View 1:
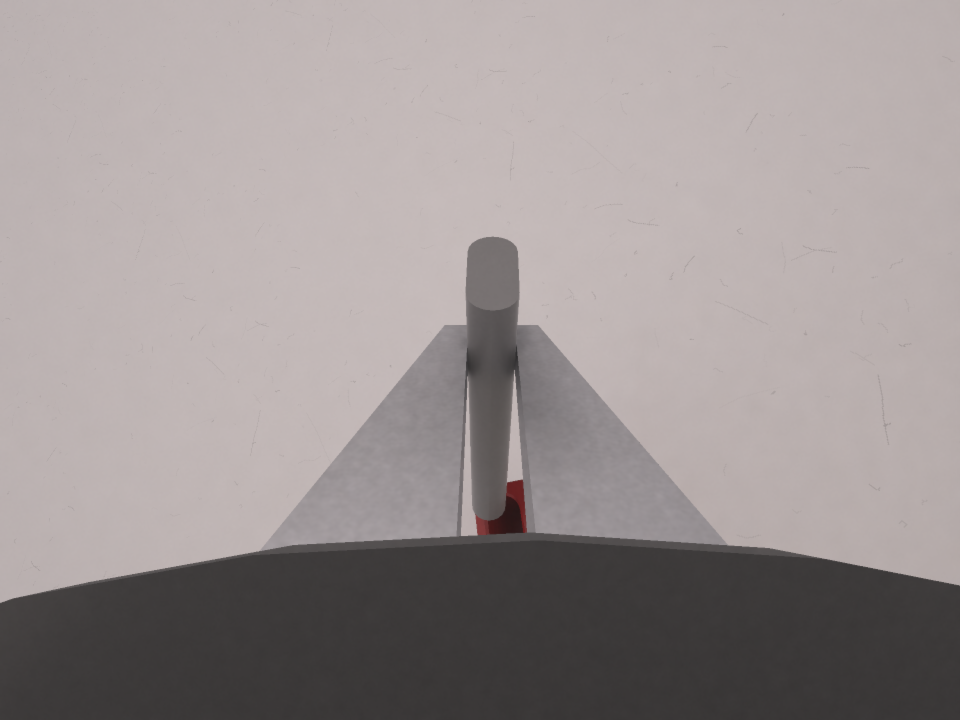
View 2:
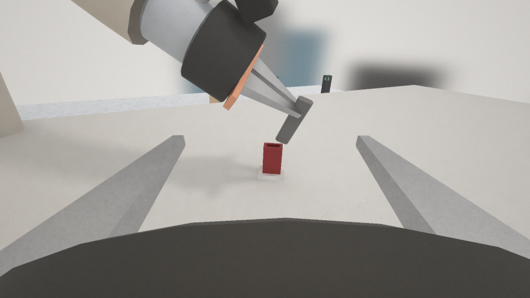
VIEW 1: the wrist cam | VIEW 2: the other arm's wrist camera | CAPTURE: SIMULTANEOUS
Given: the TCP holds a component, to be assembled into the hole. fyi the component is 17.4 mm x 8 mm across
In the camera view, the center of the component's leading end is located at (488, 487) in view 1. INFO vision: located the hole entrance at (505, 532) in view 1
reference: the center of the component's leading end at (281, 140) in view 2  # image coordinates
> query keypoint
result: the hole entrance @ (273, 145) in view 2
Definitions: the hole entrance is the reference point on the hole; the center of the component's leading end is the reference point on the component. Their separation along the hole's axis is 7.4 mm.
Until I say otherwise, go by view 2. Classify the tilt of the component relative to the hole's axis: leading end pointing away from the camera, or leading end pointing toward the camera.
away
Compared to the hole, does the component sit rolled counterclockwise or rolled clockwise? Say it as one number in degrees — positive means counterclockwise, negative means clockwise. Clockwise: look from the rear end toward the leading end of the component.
-4
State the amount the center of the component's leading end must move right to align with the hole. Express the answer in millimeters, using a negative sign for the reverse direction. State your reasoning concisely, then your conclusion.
Leading end at (281, 140), hole at (273, 145)
Gap along the axis ≈ 7.4 mm
Pushed straight in, it lands at (281, 145)
Its miss has a component of 8.1 px right
Scale that way ≈ 0.78 px/mm
Offset = 8.1 / 0.78 = 10.4 mm
Final answer: -10.4
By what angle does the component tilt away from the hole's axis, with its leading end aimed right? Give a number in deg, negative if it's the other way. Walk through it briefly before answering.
Leading end at (281, 140)
50 mm back along its center line: (298, 112)
If it were straight, that would be at (284, 101)
The difference has a component of 13.7 px right
At about 0.88 px/mm, that's 13.7 / 0.88 = 15.6 mm
Its rear end leans asin(15.6 / 50) = 18° that way, so its leading end points left
Final answer: -18
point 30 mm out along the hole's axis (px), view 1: (454, 524)
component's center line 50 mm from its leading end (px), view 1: (491, 350)
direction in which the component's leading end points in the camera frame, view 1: [0.01, 0.66, 0.75]
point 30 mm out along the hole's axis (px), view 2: (274, 123)
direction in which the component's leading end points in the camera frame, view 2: [-0.32, 0.59, 0.74]
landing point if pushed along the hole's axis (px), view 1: (499, 490)
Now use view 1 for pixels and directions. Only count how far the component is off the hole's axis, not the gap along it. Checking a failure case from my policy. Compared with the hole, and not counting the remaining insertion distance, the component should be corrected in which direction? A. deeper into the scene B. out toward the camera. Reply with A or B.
B
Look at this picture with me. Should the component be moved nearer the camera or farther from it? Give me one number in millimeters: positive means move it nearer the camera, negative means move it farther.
+4.0 mm
